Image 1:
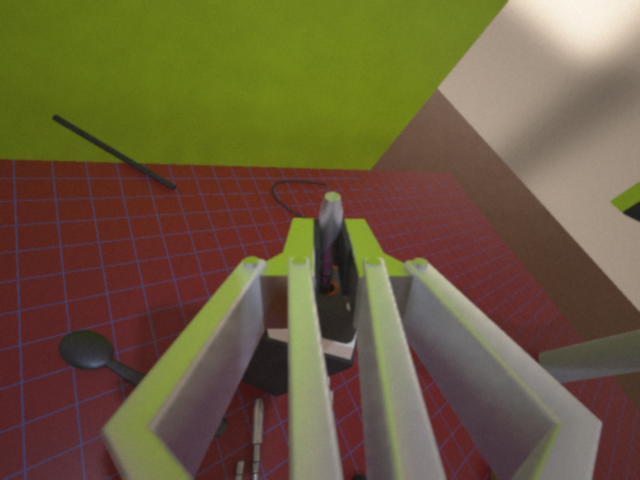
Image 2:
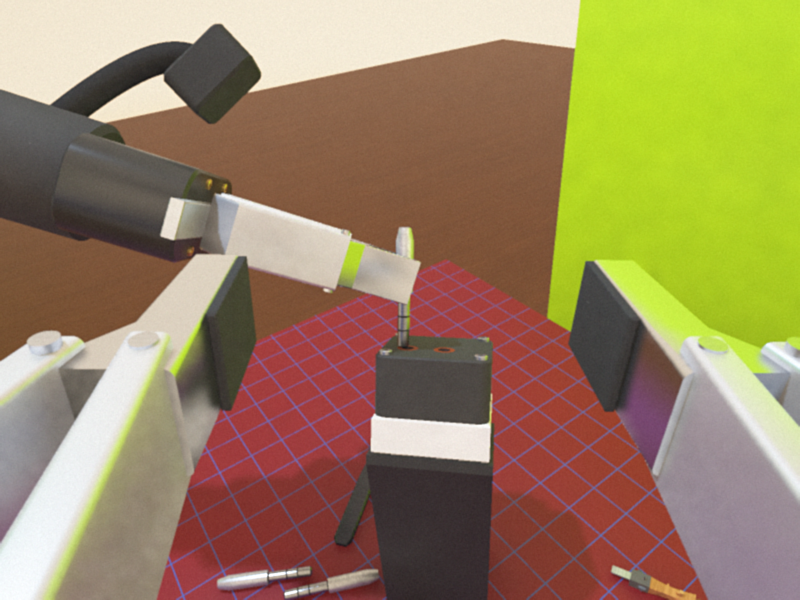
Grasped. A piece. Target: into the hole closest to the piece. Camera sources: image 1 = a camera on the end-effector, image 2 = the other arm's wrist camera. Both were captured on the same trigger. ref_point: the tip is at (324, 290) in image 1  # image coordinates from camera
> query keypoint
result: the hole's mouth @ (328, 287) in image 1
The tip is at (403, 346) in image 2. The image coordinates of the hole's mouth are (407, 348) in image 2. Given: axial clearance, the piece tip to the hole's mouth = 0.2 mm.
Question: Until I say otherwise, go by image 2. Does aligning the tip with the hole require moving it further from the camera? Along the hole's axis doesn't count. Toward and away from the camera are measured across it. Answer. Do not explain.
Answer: no

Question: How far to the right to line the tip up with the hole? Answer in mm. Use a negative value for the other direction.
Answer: 2

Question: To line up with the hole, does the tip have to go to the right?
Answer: yes

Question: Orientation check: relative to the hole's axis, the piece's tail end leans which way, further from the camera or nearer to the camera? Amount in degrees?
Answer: 0°
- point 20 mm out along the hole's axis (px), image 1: (330, 264)
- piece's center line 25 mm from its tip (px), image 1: (326, 261)
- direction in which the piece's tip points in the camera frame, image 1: [-0.04, 0.70, 0.71]
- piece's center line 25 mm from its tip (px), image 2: (403, 301)
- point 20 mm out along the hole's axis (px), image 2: (408, 311)
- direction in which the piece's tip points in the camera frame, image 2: [-0.01, 0.99, 0.14]
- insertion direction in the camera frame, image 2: [-0.01, 0.99, 0.14]
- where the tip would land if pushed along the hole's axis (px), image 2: (403, 347)
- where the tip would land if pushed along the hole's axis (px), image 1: (324, 290)
